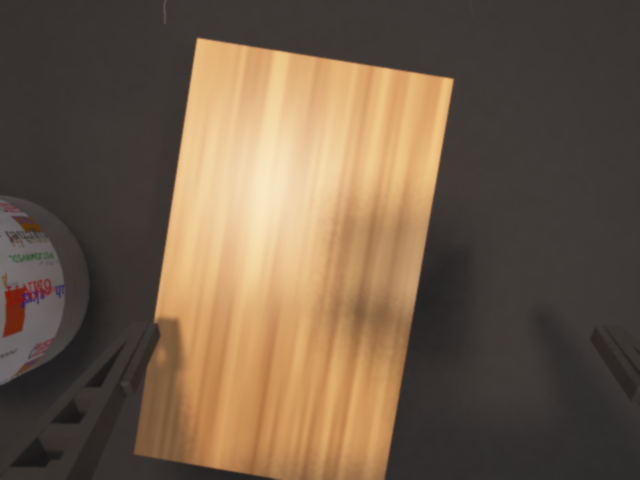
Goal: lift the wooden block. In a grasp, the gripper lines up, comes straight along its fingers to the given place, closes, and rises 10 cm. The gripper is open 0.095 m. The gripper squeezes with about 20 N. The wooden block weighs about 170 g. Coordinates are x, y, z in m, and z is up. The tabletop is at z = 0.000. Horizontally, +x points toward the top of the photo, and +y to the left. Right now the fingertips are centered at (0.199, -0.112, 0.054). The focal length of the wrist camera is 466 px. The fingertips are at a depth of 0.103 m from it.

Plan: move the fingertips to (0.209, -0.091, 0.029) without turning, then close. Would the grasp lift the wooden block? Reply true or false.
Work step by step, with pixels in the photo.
Open fingertips: (117, 270) and (464, 272)
Their height above the table: 0.029 m
Way in: clear.
The fingers overlap it by 0.018 m from their tips.
Width at the pads: 0.063 m
Once gripped, the pads press on it about 10° from head-on.
Weight: about 170 g
Center of mass: (296, 262)
The pads can hold that.
Answer: true
